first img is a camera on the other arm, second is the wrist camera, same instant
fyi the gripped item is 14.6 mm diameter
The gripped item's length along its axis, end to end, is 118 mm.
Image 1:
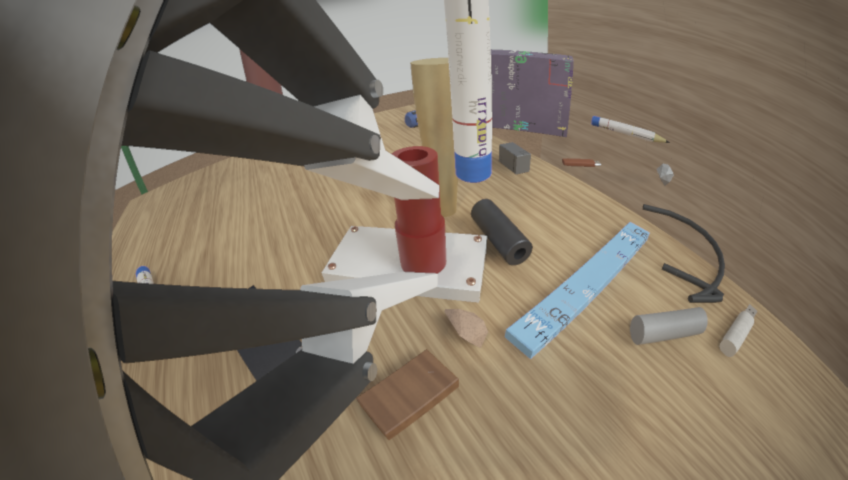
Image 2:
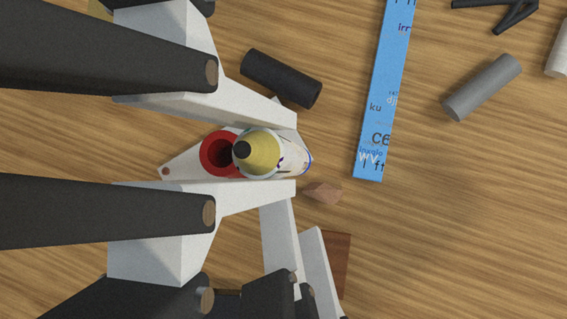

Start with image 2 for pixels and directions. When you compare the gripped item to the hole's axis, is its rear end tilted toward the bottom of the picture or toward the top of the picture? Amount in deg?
3° down
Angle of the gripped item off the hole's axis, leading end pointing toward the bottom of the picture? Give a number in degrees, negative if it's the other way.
-3
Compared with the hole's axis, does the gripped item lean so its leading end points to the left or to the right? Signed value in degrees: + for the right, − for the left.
-1
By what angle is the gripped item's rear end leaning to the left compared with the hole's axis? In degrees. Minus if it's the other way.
-1
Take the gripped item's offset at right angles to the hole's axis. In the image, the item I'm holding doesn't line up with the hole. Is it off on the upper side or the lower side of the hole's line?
lower
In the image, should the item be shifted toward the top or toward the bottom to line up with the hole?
Toward the top
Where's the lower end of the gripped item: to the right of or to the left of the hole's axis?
right
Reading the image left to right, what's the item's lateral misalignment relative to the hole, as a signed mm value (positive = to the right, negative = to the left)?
+39.0 mm
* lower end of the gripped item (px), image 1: [473, 174]
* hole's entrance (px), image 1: [412, 155]
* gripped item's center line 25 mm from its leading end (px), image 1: [472, 117]
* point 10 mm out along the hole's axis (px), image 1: [411, 136]
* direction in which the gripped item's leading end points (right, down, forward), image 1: [0.09, 0.75, 0.65]
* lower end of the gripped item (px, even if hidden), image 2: [296, 160]
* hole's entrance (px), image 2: [221, 153]
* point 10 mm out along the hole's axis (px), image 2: [215, 151]
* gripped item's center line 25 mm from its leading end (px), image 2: [289, 159]
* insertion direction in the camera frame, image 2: [0.17, 0.07, 0.98]
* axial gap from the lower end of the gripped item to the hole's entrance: 0.0023 m
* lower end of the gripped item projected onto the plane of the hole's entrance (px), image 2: [296, 160]
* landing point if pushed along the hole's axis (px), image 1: [473, 179]
